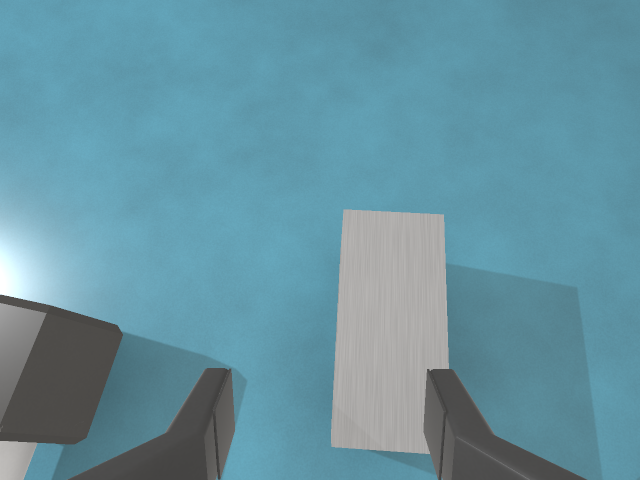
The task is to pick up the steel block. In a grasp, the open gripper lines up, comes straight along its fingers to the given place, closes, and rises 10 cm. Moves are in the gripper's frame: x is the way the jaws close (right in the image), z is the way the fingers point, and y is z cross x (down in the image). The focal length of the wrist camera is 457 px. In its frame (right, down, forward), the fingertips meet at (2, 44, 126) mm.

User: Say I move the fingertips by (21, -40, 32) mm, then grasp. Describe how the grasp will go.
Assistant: The fingers miss it, and close on air.
